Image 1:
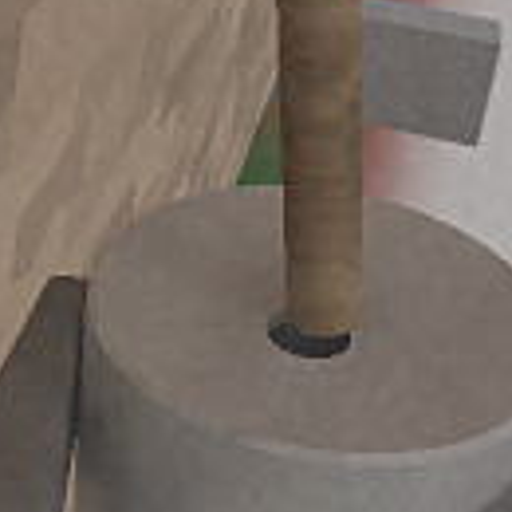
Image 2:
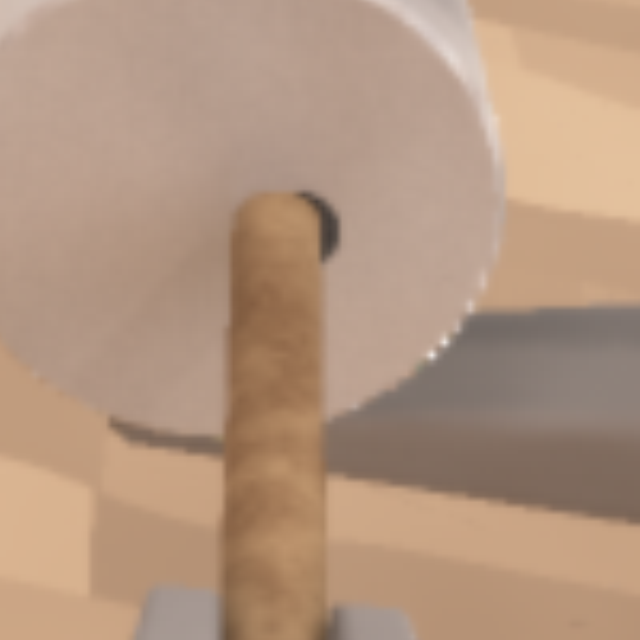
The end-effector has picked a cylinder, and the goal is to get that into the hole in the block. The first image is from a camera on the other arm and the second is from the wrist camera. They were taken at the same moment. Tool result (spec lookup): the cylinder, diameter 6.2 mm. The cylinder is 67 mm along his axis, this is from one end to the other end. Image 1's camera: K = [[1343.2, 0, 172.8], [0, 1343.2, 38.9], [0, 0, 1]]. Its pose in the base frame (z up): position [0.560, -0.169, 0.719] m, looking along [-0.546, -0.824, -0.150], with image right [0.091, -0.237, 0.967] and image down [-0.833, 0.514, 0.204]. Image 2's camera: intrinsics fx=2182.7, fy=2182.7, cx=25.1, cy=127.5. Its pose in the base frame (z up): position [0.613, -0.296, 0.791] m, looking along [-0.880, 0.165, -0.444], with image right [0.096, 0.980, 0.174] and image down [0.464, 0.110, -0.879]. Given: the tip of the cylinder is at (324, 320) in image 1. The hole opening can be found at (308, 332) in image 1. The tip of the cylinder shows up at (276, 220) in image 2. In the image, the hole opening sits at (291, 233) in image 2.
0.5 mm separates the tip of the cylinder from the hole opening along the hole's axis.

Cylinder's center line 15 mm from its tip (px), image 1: (321, 158)
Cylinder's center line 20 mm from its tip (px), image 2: (274, 419)
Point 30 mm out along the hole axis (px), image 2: (305, 497)
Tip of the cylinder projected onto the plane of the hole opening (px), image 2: (276, 216)
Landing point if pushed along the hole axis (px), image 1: (324, 326)
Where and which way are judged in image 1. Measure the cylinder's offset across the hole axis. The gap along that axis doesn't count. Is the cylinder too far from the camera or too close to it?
Too far from the camera, by 1.3 mm.
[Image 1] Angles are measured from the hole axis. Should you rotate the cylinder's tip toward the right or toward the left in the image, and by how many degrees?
Toward the left, 8.4°
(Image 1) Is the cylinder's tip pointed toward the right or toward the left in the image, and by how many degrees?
Toward the right, 8.4°
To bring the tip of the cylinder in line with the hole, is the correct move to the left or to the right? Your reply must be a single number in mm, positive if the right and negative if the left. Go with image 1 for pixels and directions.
-1.2
